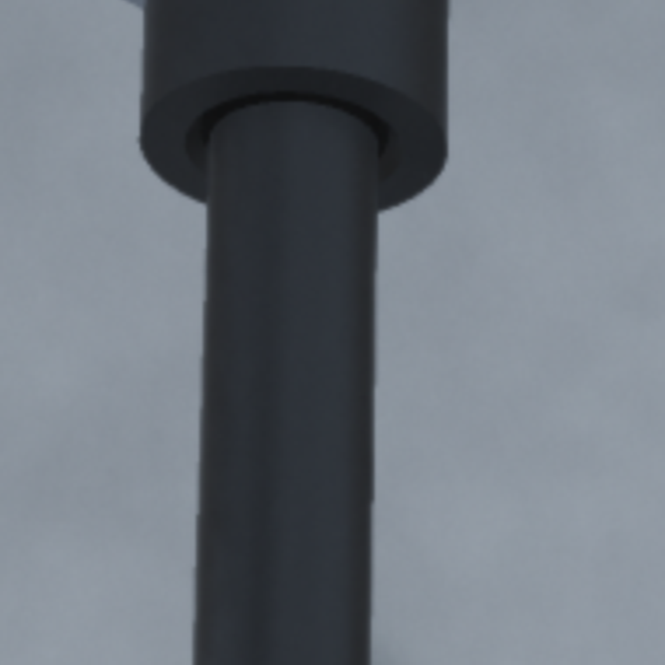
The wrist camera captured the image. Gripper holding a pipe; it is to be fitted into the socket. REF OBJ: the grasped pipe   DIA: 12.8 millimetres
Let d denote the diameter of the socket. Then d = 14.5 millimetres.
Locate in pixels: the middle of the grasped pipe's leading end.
(294, 146)
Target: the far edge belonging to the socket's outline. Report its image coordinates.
(293, 195)
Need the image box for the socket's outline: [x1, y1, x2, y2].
[199, 100, 387, 195]
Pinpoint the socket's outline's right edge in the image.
(387, 154)
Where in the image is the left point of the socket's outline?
(199, 145)
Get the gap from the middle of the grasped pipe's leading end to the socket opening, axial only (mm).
1.3 mm
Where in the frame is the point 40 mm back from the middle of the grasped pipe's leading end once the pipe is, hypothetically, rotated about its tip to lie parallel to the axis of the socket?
(281, 658)
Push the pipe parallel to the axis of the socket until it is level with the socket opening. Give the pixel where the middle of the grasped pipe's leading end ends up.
(294, 130)
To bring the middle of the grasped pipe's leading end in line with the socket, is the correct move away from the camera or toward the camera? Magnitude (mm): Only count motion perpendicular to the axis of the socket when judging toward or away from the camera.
Away, 2.9 mm
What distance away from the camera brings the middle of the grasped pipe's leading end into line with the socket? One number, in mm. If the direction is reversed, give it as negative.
2.9
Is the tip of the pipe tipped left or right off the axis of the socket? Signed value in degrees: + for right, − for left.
0
